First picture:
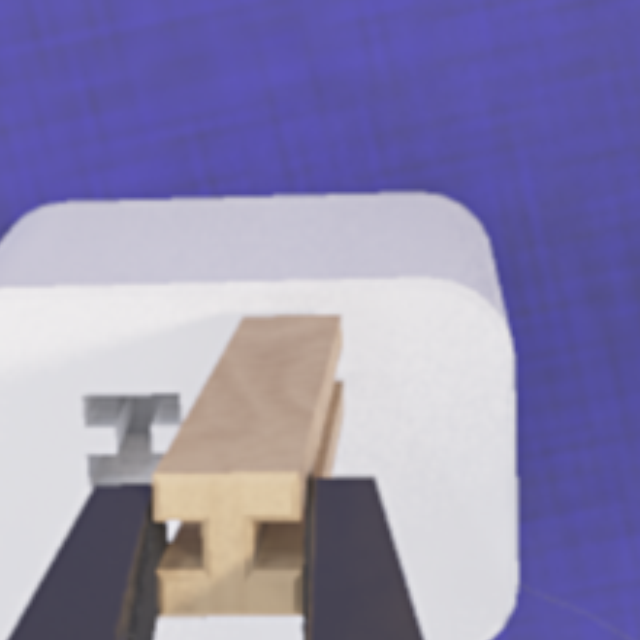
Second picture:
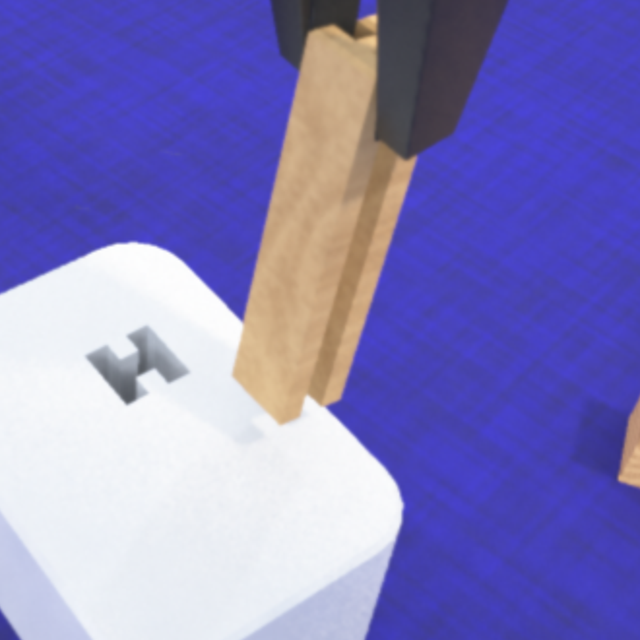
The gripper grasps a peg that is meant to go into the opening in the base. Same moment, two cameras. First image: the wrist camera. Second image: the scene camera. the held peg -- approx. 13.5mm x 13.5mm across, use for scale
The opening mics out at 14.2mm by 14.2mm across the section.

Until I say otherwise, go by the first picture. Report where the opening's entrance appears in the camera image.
[134, 440]
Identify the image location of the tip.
[294, 362]
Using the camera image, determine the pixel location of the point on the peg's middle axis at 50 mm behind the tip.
[249, 487]
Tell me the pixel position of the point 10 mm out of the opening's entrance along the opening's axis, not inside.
[122, 472]
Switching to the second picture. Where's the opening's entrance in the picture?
[137, 363]
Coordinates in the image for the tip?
[284, 390]
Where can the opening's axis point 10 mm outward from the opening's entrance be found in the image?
[137, 326]
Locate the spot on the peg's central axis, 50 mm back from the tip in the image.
[351, 145]
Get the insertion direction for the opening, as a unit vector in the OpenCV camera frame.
[-0.03, 0.65, 0.76]
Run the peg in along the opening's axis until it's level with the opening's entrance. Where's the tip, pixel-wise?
[280, 416]
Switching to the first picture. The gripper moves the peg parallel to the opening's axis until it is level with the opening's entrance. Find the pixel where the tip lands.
[297, 342]
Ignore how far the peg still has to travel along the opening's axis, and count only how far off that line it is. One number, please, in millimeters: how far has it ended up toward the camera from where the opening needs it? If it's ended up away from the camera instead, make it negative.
+21 mm
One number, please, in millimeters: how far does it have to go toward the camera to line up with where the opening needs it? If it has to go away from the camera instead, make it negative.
-21 mm
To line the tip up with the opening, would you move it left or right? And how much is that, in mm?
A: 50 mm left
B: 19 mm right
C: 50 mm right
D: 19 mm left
D
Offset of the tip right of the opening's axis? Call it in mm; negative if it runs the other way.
19
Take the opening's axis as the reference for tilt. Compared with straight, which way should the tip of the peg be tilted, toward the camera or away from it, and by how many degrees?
Toward the camera, 7°
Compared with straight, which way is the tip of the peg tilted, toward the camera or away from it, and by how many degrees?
Away from the camera, 7°
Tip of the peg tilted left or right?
Right
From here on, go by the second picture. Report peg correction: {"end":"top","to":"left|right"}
{"end":"top","to":"left"}
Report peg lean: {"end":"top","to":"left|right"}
{"end":"top","to":"right"}
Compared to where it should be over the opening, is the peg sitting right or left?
right
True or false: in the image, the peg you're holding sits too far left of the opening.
False
